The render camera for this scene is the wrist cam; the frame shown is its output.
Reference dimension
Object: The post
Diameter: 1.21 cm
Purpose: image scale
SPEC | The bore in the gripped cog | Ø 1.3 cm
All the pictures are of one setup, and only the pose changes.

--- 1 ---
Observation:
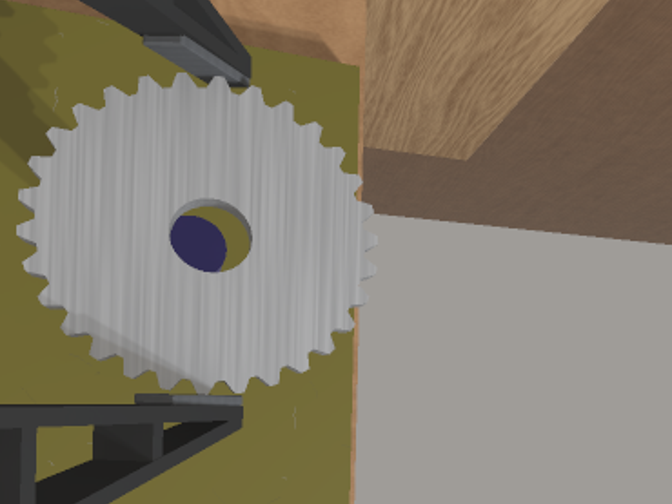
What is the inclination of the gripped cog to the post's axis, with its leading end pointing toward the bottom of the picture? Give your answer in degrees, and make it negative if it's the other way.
-1
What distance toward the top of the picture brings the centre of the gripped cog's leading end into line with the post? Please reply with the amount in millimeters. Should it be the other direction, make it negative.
0.3

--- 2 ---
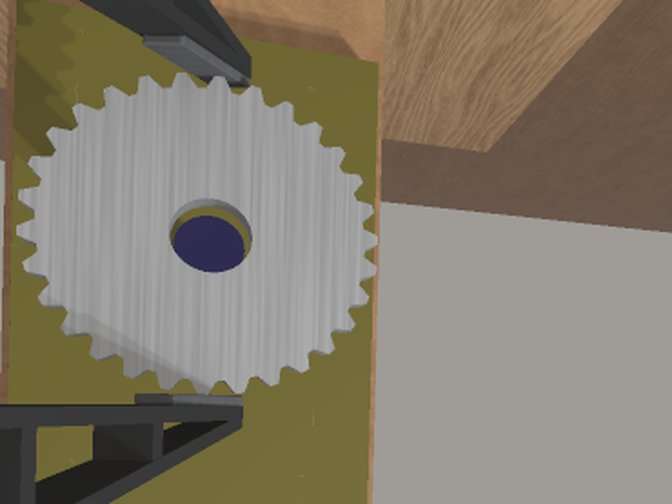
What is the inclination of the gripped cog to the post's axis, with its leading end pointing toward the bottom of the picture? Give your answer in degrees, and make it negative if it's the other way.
0
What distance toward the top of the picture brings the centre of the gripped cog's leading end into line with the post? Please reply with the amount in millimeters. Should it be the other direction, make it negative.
0.0

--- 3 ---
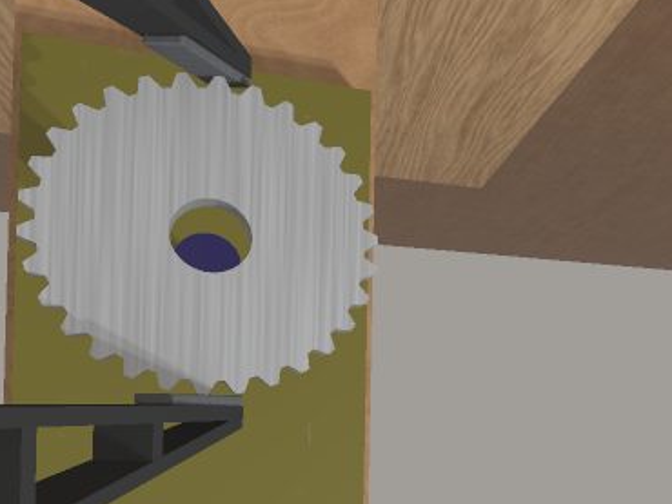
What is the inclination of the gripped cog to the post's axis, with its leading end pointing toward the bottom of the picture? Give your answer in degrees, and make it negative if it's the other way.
-2
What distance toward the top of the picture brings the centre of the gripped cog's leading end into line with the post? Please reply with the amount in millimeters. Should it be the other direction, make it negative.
-1.5

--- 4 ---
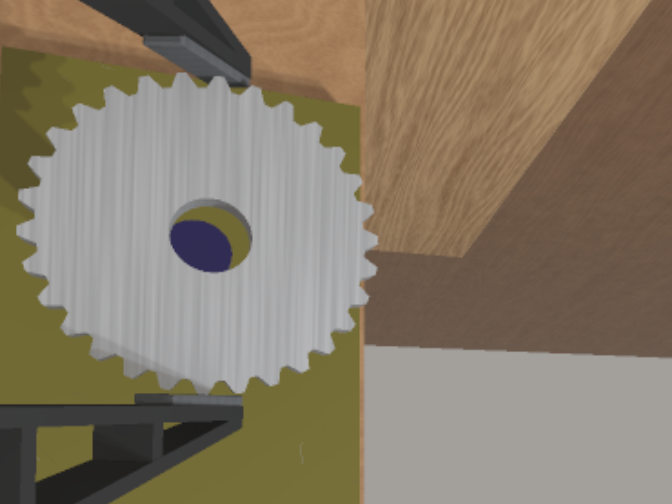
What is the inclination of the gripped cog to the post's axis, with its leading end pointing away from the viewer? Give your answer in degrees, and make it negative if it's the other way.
8
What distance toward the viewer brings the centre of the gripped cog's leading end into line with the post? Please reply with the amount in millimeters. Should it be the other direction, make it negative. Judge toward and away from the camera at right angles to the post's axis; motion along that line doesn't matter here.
0.4

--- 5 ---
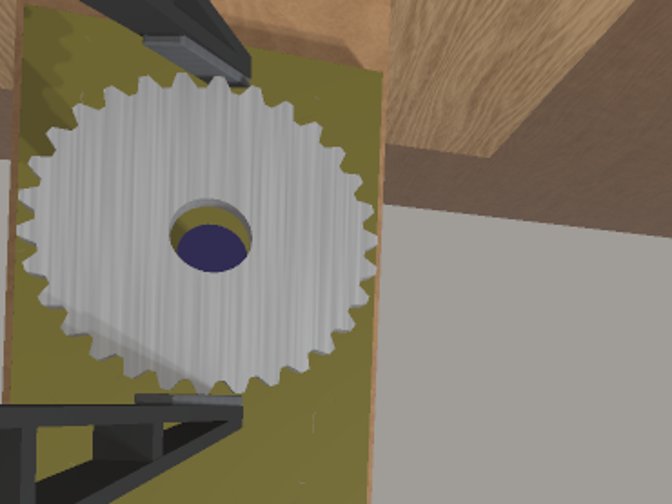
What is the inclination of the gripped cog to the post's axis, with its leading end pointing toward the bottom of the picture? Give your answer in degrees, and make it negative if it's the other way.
0
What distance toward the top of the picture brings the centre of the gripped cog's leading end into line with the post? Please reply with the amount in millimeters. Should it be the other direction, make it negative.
-1.4

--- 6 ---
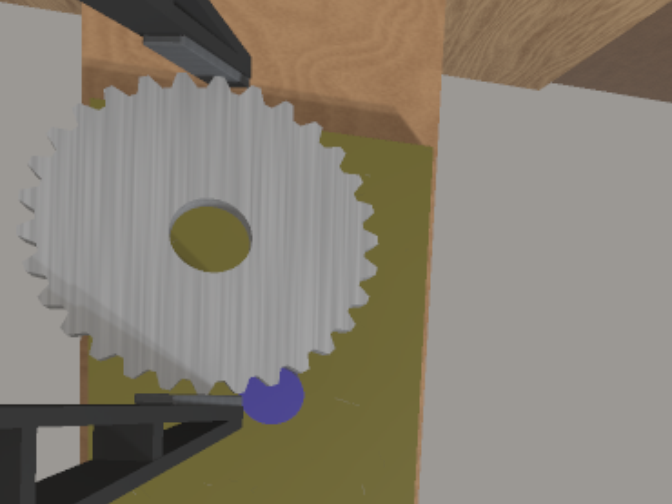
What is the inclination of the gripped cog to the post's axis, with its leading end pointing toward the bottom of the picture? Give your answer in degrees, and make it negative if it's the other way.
8
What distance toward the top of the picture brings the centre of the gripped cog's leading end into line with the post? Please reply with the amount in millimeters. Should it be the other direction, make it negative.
-31.0

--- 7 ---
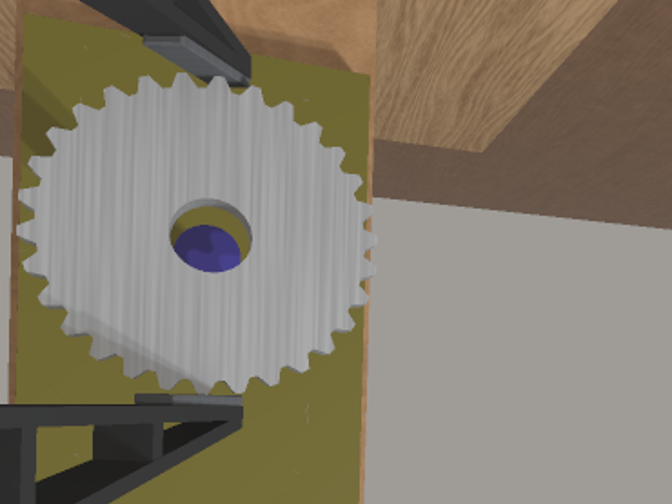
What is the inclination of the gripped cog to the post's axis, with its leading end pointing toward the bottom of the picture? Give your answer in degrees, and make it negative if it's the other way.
0
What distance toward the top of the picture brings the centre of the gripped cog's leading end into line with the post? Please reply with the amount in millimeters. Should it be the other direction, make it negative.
0.0

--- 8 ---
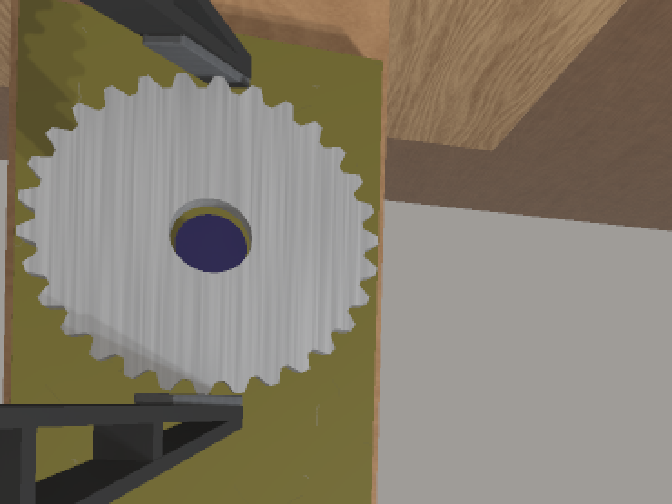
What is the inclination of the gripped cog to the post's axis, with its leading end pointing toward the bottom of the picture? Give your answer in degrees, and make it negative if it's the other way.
0
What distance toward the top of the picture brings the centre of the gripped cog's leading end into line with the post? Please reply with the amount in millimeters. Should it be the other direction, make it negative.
0.0
